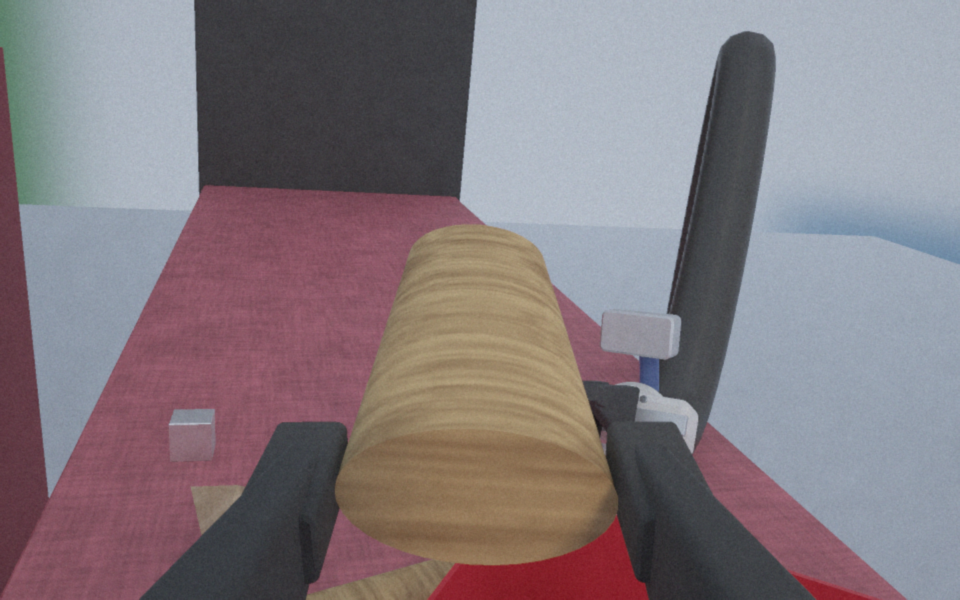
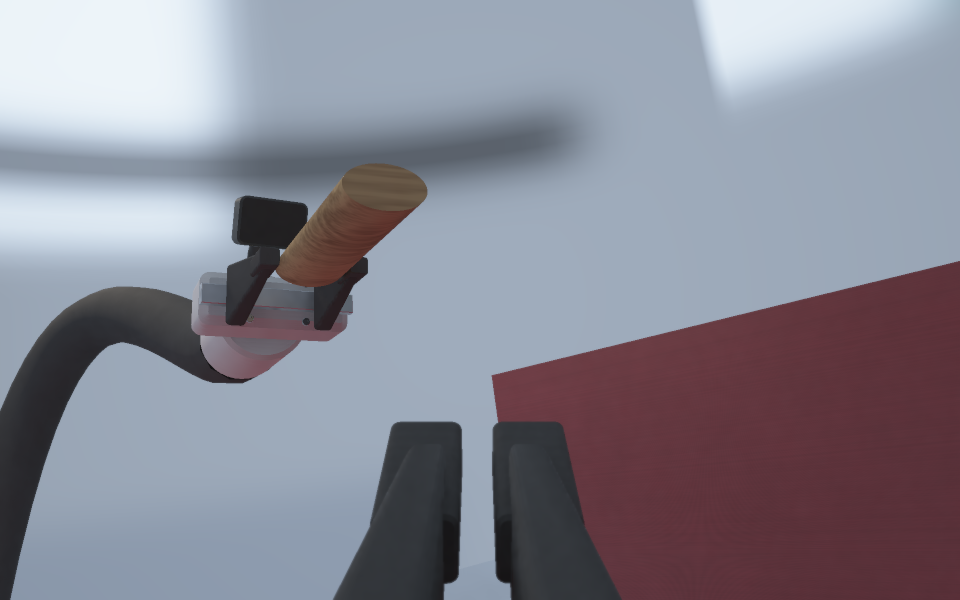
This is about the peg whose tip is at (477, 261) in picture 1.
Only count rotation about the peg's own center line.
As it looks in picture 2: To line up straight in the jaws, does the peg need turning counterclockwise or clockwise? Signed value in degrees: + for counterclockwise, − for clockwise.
-5
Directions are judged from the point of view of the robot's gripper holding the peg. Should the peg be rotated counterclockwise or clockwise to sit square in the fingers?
counterclockwise
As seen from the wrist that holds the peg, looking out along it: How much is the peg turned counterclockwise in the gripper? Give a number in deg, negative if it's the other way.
-5
